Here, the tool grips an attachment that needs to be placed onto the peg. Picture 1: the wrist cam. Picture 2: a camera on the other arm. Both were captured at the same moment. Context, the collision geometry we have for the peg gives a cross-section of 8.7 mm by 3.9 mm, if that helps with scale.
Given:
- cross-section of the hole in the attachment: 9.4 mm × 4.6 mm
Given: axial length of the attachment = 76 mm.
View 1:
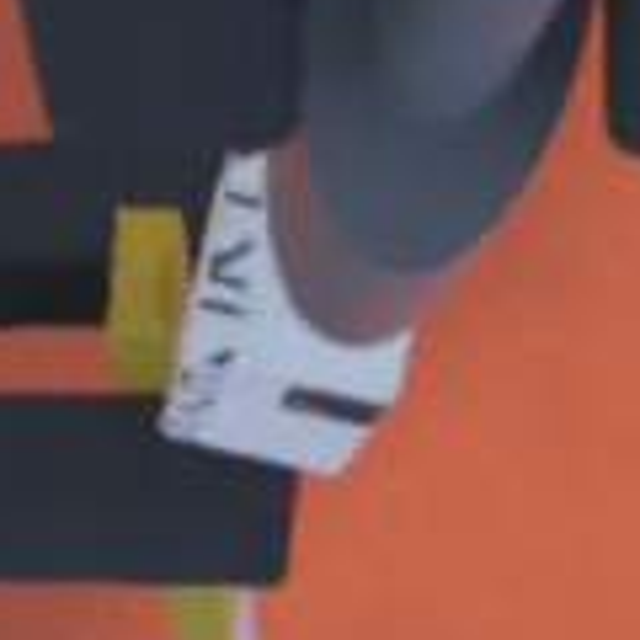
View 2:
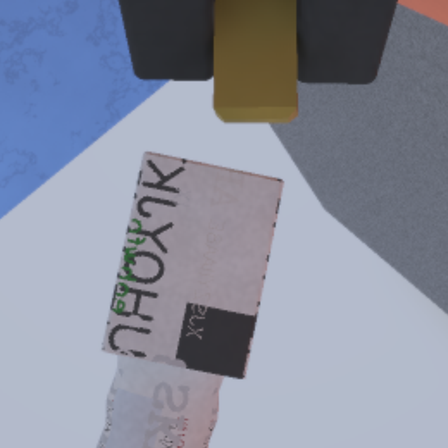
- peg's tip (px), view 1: [143, 265]
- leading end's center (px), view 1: [278, 328]
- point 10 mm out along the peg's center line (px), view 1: [128, 188]
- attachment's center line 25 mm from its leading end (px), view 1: [333, 219]
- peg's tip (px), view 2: [256, 121]
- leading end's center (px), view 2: [212, 164]
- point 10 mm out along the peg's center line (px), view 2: [256, 217]
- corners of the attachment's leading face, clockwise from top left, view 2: [143, 150], [285, 179], [274, 178], [146, 151]
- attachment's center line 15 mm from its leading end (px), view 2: [185, 296]
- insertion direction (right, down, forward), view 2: [0.01, -0.96, 0.27]
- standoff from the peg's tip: 0.0029 m
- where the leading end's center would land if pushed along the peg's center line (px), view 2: [212, 139]
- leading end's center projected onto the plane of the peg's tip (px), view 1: [280, 349]
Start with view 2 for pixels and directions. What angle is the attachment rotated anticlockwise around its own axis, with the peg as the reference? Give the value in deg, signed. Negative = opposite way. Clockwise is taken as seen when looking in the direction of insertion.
-9.9
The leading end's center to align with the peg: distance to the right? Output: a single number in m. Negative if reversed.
0.0047
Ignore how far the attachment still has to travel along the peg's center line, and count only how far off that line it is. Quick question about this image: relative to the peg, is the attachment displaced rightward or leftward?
It's displaced leftward.
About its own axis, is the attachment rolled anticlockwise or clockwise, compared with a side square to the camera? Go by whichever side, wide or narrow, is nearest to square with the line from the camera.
clockwise
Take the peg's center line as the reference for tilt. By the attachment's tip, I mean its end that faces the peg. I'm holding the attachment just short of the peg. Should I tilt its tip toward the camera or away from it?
Away from the camera.
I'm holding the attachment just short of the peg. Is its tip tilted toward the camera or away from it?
Toward the camera.
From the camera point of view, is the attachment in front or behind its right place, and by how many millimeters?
Behind, 9.1 mm
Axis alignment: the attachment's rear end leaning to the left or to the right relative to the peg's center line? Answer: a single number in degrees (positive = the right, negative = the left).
-11.1
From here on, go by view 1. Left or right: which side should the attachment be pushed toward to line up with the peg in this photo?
left
